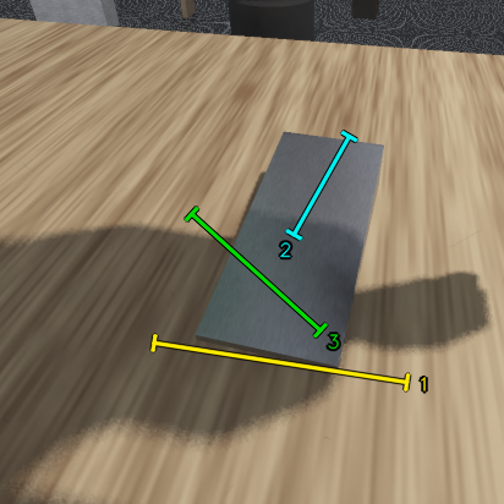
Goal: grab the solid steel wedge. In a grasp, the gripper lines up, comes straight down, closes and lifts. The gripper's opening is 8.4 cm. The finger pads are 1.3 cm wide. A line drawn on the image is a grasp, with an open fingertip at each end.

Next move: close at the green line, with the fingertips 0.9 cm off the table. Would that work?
No.
